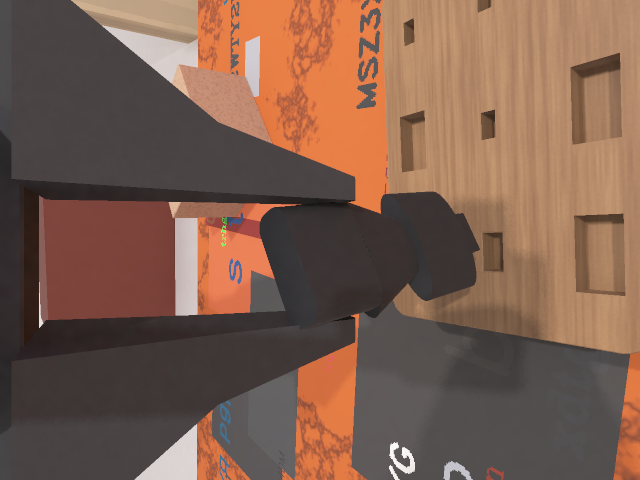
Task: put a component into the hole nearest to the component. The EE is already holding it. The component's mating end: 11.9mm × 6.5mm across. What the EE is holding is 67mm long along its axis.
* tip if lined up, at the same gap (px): [463, 255]
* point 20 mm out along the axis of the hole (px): [452, 256]

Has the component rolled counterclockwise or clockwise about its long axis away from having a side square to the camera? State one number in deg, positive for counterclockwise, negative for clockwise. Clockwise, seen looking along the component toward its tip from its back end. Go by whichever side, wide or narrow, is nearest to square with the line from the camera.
15

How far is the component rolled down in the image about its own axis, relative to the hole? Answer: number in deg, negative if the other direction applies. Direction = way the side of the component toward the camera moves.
-23
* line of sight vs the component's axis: 31°
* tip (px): [463, 235]

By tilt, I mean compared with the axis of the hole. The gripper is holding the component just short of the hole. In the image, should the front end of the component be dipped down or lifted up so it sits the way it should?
down

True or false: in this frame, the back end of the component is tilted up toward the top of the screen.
False

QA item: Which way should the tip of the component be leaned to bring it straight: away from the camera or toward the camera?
The tip should be leaned 5° toward the camera.

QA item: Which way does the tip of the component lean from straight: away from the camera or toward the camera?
The tip leans 5° away from the camera.
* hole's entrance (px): [492, 252]
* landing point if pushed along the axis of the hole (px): [492, 233]

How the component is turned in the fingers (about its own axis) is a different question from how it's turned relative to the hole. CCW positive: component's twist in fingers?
+24°

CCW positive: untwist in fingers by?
-24°
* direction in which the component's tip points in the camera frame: [0.74, -0.10, 0.66]
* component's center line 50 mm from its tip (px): [345, 257]
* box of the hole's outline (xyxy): [481, 232, 502, 272]
